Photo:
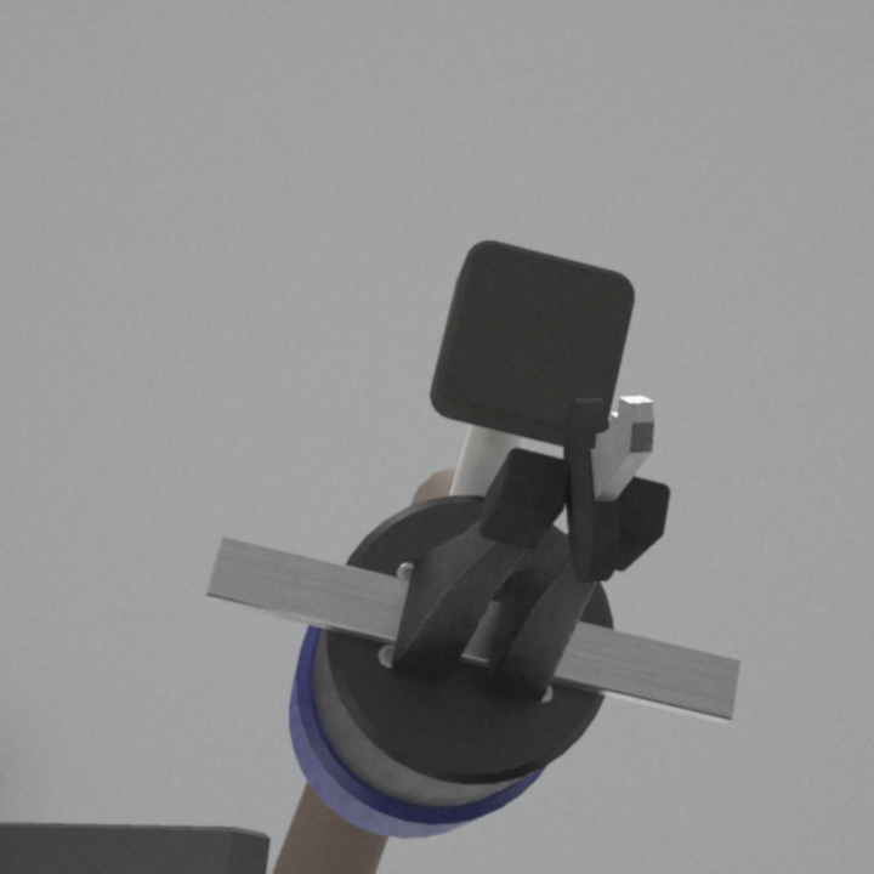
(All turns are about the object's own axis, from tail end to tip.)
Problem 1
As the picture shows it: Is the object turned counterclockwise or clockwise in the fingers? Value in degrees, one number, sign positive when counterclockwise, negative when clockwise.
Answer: 16
